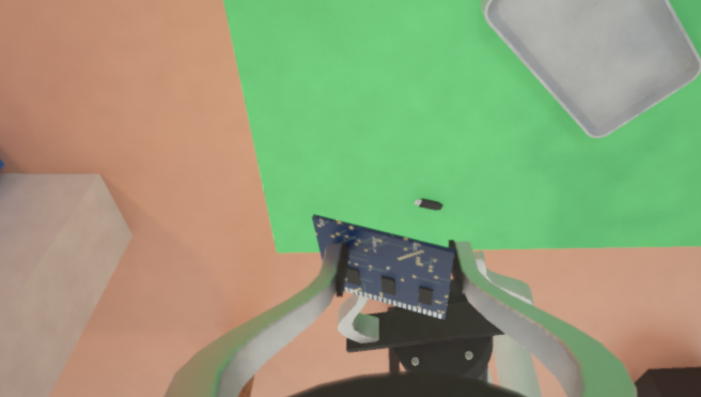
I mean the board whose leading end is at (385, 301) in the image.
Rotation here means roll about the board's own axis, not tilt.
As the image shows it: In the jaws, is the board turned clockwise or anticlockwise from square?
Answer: clockwise

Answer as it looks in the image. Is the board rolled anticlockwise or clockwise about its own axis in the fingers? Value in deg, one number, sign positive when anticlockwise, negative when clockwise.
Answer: -18

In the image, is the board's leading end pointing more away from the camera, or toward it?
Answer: away
